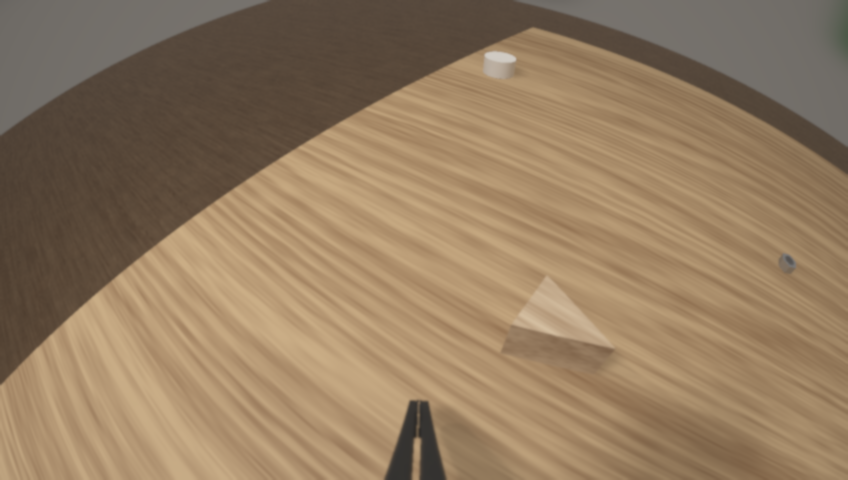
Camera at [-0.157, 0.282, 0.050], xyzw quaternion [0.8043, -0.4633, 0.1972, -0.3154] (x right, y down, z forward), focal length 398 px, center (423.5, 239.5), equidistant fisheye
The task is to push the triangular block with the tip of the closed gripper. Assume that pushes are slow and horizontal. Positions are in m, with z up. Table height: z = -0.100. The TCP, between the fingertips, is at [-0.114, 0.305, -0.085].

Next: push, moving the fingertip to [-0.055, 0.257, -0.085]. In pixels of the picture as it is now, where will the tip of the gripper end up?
[589, 334]

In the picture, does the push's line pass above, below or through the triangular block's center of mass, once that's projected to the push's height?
Below it

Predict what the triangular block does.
It slides, and turns counterclockwise by about 25° (seen from above).
